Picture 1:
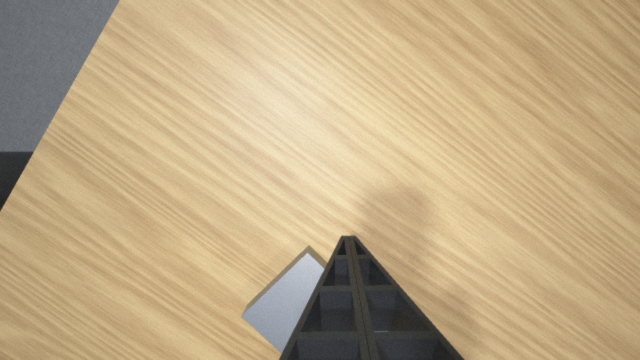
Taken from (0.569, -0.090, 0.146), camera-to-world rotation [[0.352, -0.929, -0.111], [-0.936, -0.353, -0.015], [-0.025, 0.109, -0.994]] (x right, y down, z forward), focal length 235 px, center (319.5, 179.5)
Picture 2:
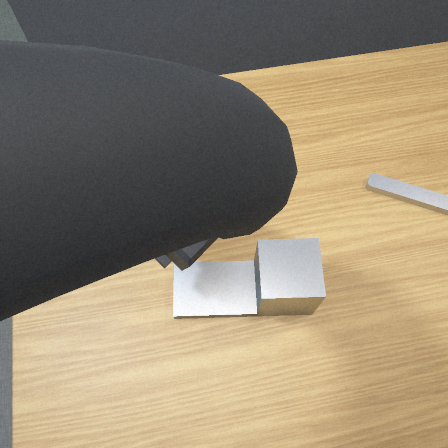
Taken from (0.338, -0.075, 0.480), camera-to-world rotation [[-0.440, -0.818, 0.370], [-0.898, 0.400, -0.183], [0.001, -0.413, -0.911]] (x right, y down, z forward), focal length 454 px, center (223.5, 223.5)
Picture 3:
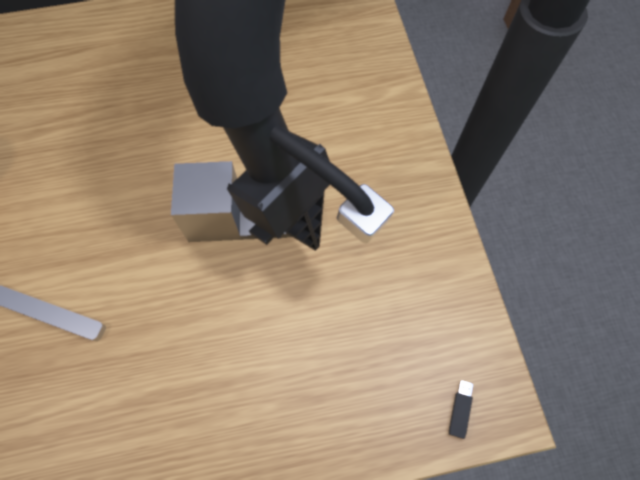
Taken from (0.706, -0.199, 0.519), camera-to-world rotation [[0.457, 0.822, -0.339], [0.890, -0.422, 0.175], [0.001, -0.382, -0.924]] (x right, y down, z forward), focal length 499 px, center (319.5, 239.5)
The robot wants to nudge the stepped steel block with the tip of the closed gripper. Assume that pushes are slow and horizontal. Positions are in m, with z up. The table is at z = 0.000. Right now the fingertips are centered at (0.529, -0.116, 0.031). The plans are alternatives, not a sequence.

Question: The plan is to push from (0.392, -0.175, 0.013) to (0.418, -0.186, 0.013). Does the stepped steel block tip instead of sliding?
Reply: No

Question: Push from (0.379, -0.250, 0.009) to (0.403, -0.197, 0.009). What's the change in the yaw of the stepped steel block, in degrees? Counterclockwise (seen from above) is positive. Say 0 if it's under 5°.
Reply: -11

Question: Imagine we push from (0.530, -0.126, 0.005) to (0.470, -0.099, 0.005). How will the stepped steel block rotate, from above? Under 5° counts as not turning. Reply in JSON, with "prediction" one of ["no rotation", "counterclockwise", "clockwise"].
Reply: {"prediction": "counterclockwise"}

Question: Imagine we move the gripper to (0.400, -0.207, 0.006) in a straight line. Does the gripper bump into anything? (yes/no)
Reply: yes

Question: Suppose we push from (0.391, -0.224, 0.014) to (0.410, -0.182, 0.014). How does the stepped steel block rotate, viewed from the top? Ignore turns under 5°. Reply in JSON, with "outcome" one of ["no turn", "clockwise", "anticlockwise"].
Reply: {"outcome": "clockwise"}

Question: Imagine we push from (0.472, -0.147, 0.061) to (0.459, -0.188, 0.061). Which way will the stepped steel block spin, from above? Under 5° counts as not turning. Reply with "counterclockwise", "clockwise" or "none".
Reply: clockwise

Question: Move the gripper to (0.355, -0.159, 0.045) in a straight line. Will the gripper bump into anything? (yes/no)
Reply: yes
